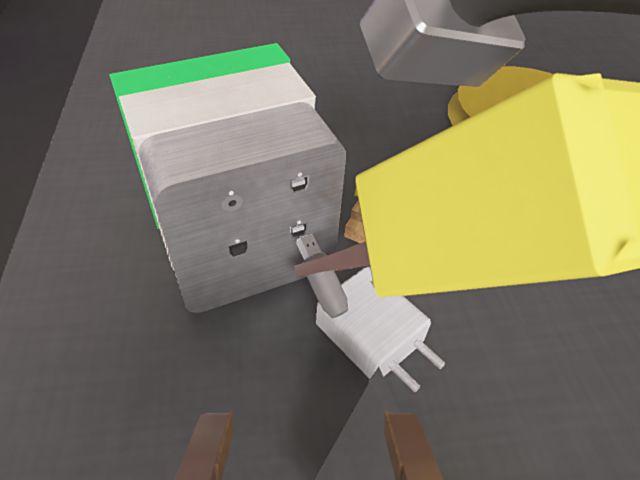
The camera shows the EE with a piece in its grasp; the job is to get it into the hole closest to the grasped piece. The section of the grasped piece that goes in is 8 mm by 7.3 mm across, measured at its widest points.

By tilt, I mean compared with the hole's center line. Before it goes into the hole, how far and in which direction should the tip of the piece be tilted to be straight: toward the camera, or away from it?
18.7° away from the camera
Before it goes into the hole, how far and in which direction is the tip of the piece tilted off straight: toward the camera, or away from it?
18.7° toward the camera
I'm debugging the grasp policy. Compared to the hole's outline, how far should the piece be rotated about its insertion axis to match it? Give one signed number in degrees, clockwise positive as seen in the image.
-16.2°
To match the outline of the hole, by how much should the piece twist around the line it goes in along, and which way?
Anticlockwise, 16.2°.
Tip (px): (303, 238)
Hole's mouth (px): (298, 230)
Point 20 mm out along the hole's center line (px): (314, 257)
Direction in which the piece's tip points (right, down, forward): [-0.42, -0.85, 0.31]
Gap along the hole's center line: 6.0 mm
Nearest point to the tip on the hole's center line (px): (303, 238)
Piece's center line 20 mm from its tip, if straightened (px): (319, 266)
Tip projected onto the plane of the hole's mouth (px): (298, 230)
